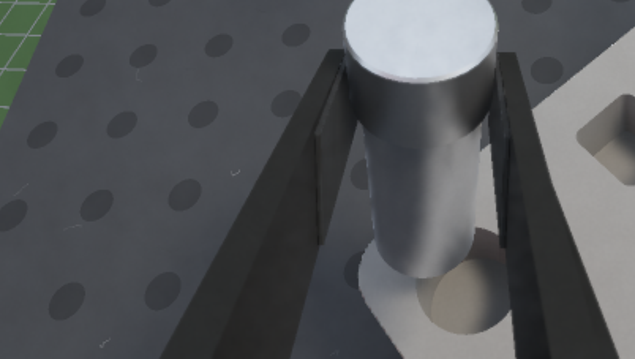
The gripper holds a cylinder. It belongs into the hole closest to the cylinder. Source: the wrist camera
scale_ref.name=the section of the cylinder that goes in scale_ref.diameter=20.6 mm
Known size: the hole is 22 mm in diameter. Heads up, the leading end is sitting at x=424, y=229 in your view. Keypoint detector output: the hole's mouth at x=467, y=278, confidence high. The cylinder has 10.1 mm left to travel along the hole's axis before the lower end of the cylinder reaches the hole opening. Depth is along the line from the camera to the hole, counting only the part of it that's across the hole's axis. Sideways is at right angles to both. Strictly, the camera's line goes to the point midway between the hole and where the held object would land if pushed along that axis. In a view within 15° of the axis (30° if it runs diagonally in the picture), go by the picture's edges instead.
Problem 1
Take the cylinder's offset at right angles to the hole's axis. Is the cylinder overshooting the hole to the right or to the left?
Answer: left
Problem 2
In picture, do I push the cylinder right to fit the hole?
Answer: Yes
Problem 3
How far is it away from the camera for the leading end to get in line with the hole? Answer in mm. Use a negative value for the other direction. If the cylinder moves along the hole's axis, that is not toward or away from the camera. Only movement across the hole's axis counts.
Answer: -9
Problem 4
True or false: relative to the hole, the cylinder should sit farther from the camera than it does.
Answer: False
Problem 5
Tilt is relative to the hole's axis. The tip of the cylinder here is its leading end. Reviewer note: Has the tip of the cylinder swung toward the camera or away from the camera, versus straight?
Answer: The tip has swung 2° toward the camera.
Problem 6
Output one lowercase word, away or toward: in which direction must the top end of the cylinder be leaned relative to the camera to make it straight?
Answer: toward
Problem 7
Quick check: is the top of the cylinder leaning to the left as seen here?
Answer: No.
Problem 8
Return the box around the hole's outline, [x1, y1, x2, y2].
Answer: [415, 227, 520, 334]
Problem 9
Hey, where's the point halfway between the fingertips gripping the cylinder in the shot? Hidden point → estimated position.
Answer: x=423, y=80
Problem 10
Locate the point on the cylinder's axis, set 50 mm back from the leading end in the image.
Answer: x=421, y=64
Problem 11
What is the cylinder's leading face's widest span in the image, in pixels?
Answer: 100 px
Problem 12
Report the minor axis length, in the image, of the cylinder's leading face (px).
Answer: 92 px
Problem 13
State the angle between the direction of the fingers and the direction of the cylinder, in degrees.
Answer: 64°
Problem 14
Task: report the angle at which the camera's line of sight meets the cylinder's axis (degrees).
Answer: 30°
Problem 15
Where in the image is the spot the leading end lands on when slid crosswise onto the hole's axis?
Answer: x=459, y=259
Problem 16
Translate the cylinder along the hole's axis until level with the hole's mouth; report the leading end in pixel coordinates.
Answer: x=433, y=249
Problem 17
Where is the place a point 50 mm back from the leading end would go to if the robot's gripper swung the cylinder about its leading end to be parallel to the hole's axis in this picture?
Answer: x=361, y=94
